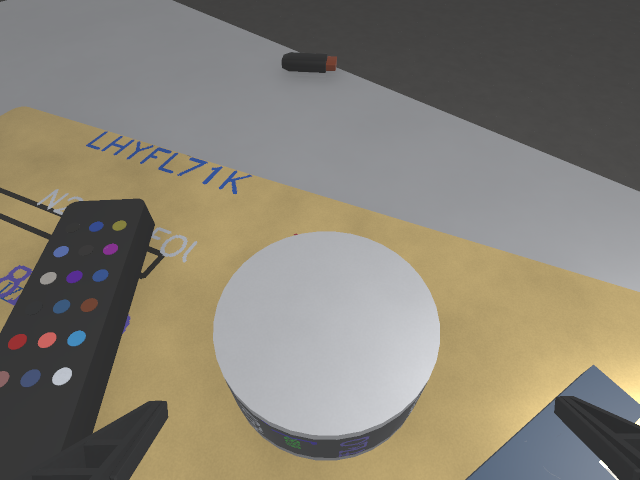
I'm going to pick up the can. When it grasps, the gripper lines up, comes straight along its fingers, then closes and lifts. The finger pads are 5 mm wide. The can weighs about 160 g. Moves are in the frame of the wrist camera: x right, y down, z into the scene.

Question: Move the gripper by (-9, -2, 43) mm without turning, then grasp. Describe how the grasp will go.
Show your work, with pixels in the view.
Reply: Open fingertips: (190, 352) and (460, 349)
Their height above the table: 30 mm
Way in: clear.
The fingers overlap it by 11 mm from their tips.
Width at the pads: 81 mm
Once gripped, the pads press on it about 15° from head-on.
Weight: about 160 g
Center of mass: (326, 335)
The pads can hold that.
Answer: It's held firmly, and lifts cleanly.
